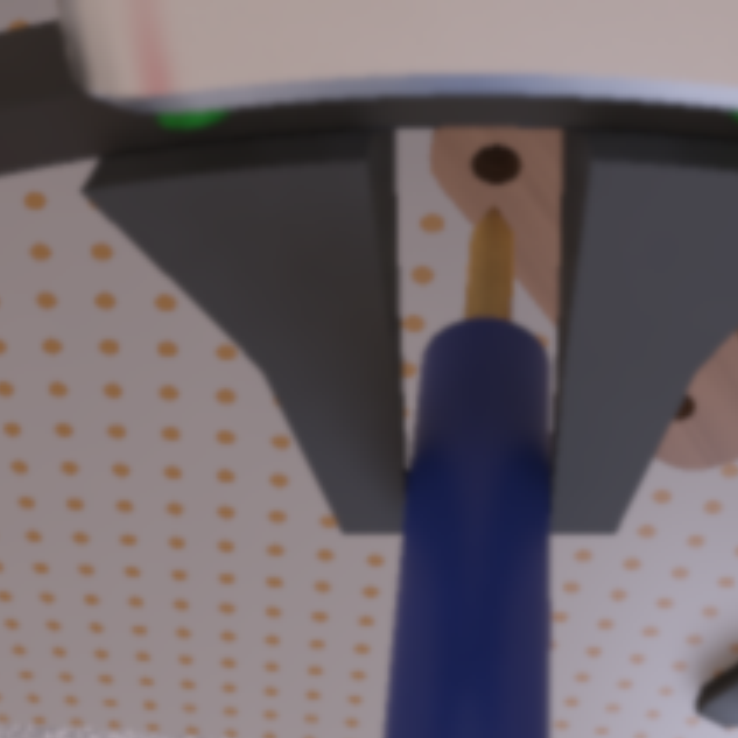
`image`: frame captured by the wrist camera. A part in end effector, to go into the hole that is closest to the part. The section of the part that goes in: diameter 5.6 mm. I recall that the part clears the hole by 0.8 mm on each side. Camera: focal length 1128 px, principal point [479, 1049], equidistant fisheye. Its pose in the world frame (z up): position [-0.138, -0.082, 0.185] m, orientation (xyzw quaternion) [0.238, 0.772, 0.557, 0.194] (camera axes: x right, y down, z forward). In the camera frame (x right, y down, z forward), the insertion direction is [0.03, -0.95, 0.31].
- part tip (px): [494, 207]
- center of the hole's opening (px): [496, 164]
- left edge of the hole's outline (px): [470, 163]
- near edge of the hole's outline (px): [497, 144]
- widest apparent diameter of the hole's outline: 52 px
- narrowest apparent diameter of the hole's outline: 41 px
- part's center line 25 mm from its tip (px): [488, 308]
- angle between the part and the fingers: 93.1°
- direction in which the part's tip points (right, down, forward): [0.03, -0.95, 0.30]
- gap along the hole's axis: 13 mm
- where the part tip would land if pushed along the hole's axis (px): [496, 164]

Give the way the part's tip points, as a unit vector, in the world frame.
[0.00, 0.00, -1.00]

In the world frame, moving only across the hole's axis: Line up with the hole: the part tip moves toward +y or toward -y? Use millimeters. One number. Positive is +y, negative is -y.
0

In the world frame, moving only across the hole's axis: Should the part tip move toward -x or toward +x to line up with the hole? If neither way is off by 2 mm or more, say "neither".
neither

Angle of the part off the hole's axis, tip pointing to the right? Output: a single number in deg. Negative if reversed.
0.0

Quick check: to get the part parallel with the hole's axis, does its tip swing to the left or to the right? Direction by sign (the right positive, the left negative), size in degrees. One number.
0.0

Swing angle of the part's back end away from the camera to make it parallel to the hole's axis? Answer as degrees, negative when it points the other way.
0.0

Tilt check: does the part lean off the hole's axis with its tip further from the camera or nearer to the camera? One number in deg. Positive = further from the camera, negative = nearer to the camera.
0.0

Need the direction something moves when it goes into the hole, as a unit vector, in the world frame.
[0.00, 0.00, -1.00]
